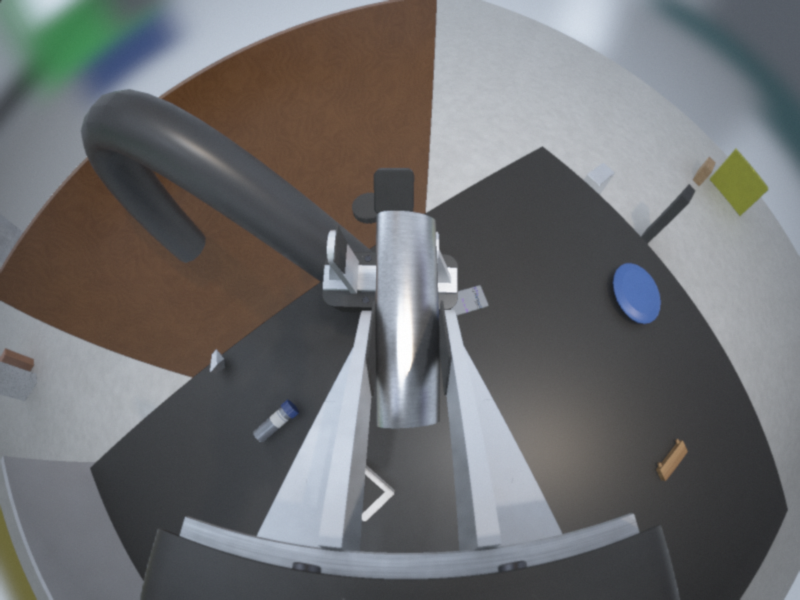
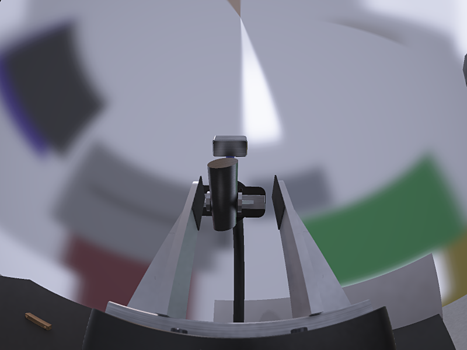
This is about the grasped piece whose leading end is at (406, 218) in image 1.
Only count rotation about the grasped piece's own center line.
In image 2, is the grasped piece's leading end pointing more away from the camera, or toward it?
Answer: toward
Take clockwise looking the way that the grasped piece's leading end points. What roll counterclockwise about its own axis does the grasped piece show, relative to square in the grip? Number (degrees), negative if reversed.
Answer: -22
